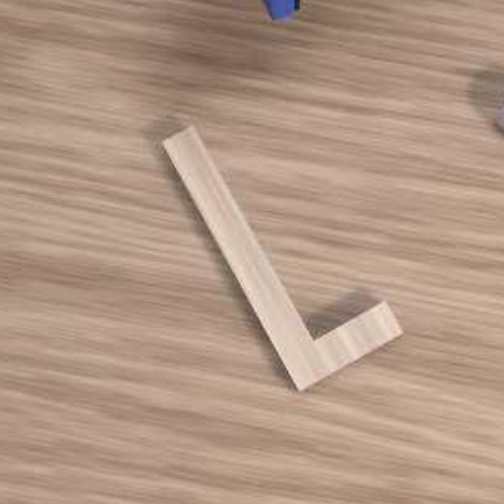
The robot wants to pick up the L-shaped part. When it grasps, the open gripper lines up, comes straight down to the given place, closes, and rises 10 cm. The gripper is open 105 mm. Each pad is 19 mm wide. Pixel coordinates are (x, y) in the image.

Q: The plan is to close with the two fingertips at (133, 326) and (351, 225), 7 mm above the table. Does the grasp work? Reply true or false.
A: true
